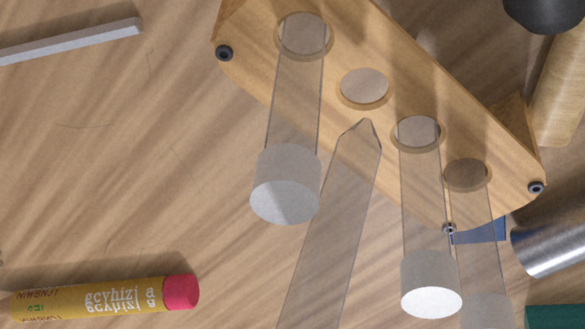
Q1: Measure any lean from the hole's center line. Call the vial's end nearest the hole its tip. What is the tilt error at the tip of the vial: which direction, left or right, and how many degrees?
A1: Right, 10°
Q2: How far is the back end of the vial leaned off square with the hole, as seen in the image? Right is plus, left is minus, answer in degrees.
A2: -10°
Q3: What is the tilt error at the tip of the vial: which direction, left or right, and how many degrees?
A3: Right, 10°
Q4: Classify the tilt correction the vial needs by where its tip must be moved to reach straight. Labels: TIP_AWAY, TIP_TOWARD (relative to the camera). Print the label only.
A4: TIP_TOWARD
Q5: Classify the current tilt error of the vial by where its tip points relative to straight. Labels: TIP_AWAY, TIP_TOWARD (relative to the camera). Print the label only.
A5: TIP_AWAY
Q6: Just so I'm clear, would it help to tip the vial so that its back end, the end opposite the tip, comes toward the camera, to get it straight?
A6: No
